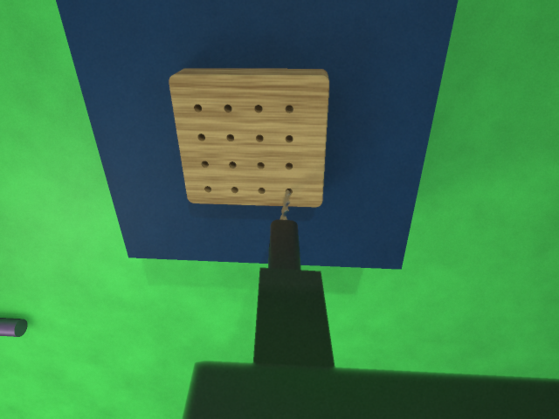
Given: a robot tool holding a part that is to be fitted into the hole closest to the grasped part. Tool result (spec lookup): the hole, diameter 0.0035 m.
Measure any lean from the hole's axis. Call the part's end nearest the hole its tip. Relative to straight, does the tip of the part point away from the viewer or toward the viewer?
away
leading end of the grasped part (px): [288, 192]
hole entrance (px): [288, 191]
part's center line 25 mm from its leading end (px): [284, 218]
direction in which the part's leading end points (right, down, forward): [0.10, -0.47, 0.88]
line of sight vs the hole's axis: 28 deg
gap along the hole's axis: 1 mm
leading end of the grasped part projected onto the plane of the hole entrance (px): [288, 191]
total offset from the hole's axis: 0 mm
